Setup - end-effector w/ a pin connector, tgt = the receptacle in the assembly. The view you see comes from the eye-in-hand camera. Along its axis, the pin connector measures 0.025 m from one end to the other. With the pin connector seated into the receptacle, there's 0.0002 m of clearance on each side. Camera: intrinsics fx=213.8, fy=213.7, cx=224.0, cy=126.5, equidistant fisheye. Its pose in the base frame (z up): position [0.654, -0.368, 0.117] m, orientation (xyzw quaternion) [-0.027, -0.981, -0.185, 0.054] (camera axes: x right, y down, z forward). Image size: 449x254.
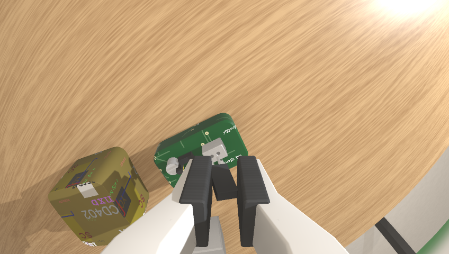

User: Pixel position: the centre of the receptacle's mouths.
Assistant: (215,155)
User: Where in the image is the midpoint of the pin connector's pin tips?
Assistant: (214,158)
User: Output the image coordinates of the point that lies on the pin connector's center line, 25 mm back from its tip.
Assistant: (227,195)
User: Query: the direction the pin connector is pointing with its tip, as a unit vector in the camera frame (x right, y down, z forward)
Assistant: [-0.24, -0.44, 0.87]
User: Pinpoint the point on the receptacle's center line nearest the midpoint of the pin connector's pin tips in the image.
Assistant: (216,161)
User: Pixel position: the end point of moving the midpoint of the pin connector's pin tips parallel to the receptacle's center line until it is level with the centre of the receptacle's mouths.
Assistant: (213,151)
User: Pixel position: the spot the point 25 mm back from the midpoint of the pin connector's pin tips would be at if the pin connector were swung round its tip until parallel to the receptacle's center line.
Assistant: (219,191)
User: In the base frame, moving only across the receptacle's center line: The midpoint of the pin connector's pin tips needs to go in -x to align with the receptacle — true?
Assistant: Yes
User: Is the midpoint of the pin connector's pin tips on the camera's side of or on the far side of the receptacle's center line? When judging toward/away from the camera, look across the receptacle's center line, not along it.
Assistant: Camera's side
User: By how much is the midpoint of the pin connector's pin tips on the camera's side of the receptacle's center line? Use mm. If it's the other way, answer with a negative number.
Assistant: 2
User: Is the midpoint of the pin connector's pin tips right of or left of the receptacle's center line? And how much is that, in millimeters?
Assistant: Left, 1 mm
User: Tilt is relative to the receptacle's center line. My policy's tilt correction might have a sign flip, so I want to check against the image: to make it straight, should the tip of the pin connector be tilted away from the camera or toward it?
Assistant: The tip should be tilted away from the camera.
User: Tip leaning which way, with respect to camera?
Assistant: Toward the camera.
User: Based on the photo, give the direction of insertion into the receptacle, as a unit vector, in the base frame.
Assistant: [0.00, 0.00, -1.00]
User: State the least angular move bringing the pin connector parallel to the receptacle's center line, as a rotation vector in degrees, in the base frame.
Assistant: [6, 7, 0]
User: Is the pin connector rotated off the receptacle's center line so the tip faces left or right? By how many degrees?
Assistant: Left, 6 degrees
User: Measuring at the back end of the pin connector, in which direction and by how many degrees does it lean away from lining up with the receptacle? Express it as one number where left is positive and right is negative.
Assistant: -6°
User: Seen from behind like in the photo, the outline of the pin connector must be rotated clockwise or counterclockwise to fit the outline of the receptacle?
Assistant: counterclockwise
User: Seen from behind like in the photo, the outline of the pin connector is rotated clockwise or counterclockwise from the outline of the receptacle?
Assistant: clockwise
